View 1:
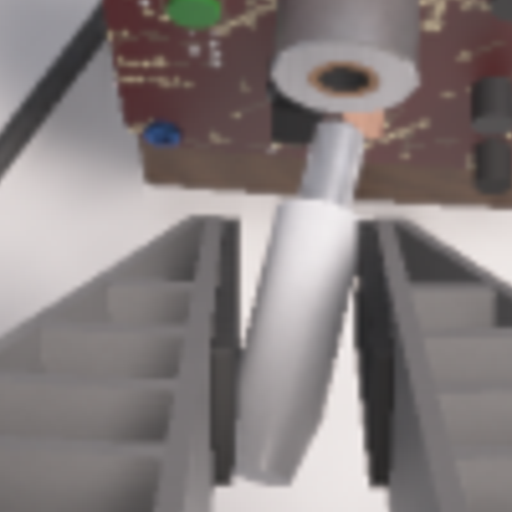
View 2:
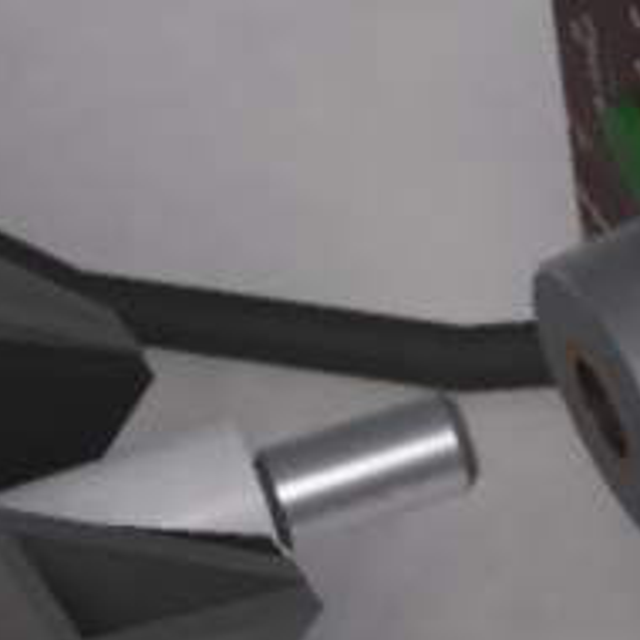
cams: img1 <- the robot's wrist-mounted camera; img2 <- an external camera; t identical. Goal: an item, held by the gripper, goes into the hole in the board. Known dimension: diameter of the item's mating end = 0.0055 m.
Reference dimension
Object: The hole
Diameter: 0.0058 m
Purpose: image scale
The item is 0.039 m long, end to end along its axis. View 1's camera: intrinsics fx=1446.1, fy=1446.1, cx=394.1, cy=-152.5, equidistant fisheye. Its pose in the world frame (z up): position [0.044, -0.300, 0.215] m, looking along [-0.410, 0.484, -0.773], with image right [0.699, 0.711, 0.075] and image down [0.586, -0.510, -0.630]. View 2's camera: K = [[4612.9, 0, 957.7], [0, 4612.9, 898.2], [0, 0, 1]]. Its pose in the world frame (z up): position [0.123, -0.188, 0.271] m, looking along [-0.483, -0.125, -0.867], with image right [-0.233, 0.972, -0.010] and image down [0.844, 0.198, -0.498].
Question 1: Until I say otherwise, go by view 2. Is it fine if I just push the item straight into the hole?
No. Swing the item's tail end 7 deg down in the image and 5 deg towards the camera, pivoting on its tip. Shift the item 1.6 mm down in the image and 2.2 mm away from the camera. Then slide it straight in.
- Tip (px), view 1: (341,128)
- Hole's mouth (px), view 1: (344,79)
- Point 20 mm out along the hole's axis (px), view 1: (334,244)
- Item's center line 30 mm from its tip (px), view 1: (280,390)
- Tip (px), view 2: (466,437)
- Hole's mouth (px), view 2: (601,408)
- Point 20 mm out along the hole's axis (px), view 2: (255,571)
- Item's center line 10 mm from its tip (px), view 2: (280,498)
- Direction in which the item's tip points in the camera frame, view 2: [0.93, -0.33, 0.17]
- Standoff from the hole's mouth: 7.6 mm
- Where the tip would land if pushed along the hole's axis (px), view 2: (597,376)
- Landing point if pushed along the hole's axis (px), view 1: (345,67)
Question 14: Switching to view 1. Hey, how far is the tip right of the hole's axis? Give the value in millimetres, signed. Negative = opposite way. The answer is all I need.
0.0
